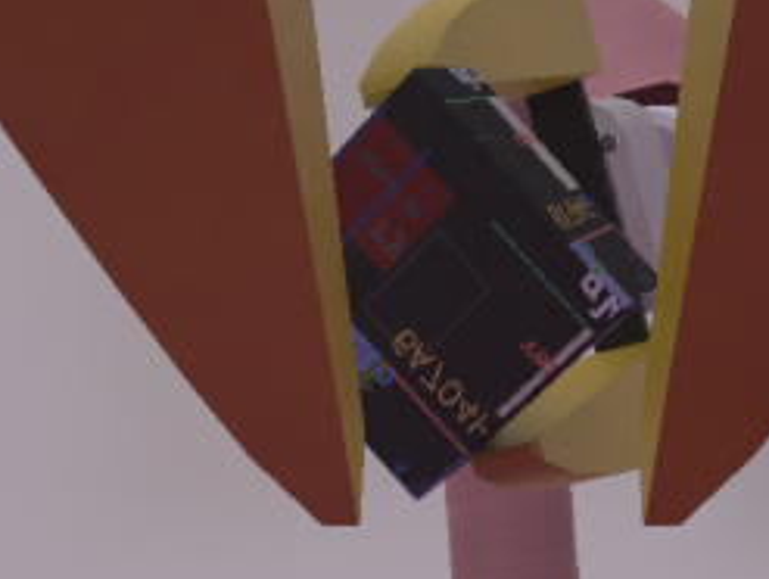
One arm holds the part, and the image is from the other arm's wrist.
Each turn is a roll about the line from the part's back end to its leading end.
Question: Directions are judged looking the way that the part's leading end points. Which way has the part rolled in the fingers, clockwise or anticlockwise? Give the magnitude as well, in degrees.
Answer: Clockwise, 27.4°
